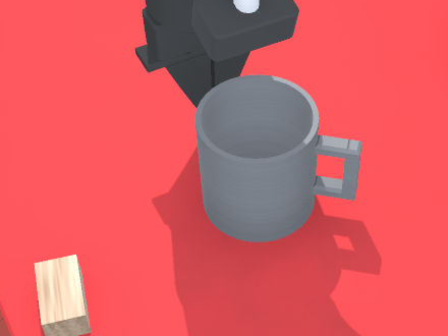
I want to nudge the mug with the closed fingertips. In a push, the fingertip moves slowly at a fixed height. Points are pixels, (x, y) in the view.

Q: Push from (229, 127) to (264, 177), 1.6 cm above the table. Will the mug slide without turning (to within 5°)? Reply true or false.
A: true
